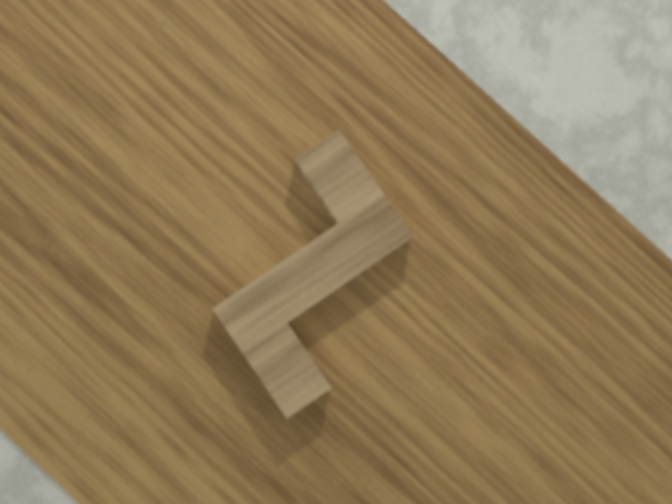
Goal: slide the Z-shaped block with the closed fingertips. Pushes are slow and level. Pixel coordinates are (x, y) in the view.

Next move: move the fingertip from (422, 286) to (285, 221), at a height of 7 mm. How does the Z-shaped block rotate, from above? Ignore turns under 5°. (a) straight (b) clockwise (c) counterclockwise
c

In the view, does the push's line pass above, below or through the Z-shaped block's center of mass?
Above it

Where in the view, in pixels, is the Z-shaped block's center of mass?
(312, 273)

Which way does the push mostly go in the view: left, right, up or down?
left
